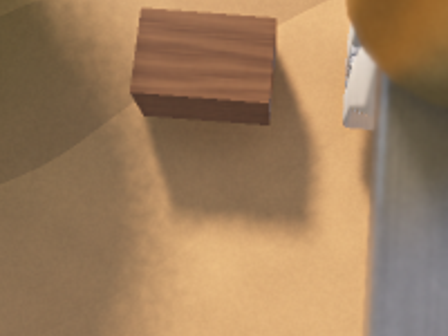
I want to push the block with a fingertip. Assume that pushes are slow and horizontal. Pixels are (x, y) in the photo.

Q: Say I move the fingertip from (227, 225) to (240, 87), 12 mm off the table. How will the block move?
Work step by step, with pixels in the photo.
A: In the photo, it goes mostly up.
The center of mass is at (207, 68). Projected to the push's height, it's at (206, 63).
The push's line passes right of the center of mass.
Pushing up, right of the center of mass, turns it counterclockwise.
Answer: It slides, and turns counterclockwise by about 35° (seen from above).
